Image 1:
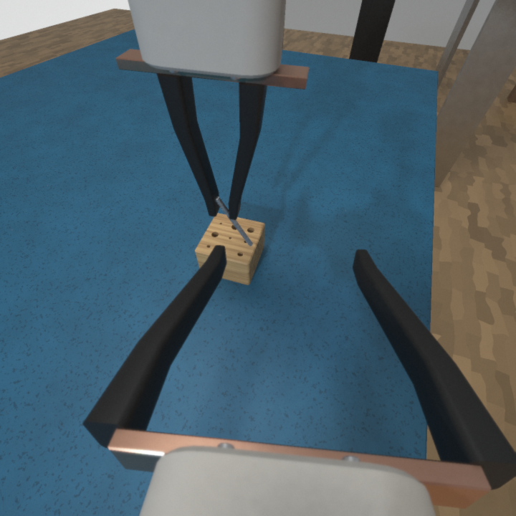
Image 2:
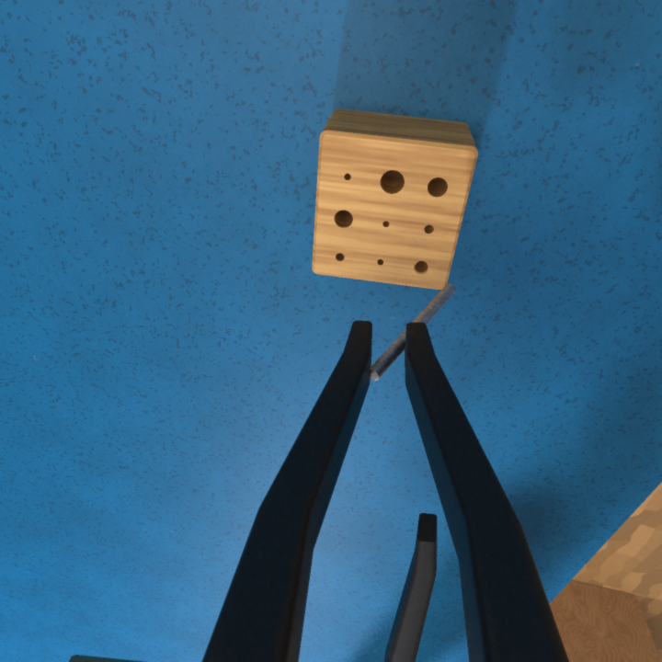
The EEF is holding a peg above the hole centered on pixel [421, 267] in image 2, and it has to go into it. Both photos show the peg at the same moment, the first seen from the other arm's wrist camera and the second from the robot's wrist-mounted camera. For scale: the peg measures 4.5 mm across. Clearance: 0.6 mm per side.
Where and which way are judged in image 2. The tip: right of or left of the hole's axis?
Right
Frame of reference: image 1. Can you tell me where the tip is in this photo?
[251, 244]
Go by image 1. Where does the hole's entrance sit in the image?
[240, 253]
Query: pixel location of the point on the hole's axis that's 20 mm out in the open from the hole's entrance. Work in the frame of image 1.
[239, 241]
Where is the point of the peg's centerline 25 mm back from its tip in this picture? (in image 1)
[238, 227]
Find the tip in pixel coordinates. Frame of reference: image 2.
[451, 287]
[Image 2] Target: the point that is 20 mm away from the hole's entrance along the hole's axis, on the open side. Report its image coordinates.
[422, 290]
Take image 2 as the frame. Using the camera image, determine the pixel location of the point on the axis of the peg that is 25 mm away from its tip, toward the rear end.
[423, 318]
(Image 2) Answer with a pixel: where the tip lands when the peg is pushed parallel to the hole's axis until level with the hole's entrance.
[448, 268]
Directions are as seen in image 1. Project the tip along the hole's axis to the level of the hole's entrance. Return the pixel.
[251, 255]
